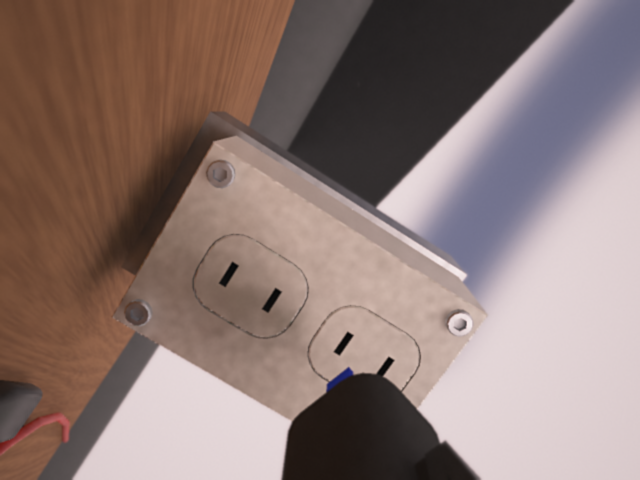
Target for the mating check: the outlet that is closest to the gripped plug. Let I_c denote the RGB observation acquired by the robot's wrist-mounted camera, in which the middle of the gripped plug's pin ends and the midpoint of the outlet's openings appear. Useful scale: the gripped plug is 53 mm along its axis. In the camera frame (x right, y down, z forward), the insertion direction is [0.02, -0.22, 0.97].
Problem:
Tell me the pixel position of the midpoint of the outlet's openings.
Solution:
(364, 356)
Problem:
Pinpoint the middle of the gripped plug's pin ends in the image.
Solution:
(358, 397)
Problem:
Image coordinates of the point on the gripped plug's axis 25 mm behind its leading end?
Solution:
(365, 470)
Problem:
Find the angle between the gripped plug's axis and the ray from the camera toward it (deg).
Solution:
29°
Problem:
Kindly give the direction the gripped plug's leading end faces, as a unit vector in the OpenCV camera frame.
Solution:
[0.02, -0.23, 0.97]
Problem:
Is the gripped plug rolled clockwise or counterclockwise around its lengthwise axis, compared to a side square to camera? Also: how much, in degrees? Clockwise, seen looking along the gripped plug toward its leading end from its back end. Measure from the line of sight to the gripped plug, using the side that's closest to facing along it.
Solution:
Counterclockwise, 35°
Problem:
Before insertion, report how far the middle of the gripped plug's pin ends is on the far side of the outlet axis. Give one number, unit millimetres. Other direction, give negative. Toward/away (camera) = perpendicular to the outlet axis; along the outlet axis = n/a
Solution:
-1.9
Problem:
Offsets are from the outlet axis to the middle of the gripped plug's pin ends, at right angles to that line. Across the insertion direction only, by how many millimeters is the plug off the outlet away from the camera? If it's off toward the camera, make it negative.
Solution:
-1.9 mm
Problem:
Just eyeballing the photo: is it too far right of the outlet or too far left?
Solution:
It's too far left.
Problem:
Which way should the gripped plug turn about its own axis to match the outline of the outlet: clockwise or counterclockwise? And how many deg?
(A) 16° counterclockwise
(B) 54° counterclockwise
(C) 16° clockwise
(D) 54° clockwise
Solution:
A
